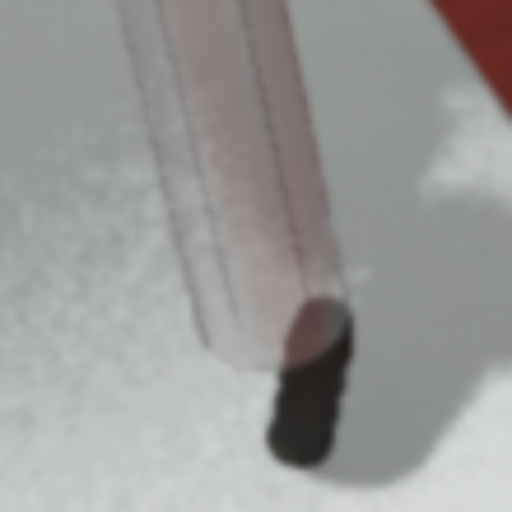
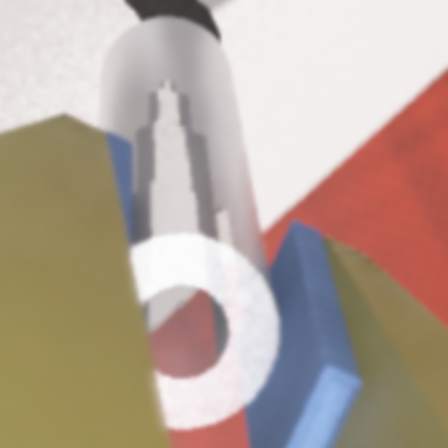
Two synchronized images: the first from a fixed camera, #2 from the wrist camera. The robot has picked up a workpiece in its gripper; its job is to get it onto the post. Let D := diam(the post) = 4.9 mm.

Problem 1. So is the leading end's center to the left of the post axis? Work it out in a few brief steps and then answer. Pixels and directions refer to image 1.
Leading end at (272, 311), post at (325, 319)
Gap along the axis ≈ 3.2 mm
Pushed straight on, it lands at (268, 336)
Its miss has a component of 52.5 px left
Scale that way ≈ 14.52 px/mm
Offset = 52.5 / 14.52 = 3.6 mm
So: Yes
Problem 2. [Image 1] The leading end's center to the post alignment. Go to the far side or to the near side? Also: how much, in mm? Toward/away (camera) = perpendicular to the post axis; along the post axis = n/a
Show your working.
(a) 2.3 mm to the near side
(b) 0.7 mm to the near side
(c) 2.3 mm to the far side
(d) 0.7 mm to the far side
Image 1: leading end at (272, 311), post at (325, 319)
Image 2: leading end at (166, 82), post at (199, 41)
Let g be the gap along the axis, d the offset away from image 1's camera, and s the offset to the right in image 1
s ≈ -3.6 mm
In image 1 it looks -0.2 mm out along the axis: 0.54 g + 0.84 d + 0.01 s = -0.2
In image 2 it looks 0.5 mm out along the axis: 0.41 g - 0.65 d + 0.64 s = 0.5
Solving: g = 3.2 mm, d = -2.3 mm
So: c
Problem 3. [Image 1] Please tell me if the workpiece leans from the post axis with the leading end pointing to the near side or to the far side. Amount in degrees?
Near side, 4°
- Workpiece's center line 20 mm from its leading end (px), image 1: (229, 125)
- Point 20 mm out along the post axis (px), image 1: (358, 160)
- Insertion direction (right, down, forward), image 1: [-0.19, 0.60, 0.78]
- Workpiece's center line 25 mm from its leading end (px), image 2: (172, 177)
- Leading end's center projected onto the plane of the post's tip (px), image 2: (155, 70)
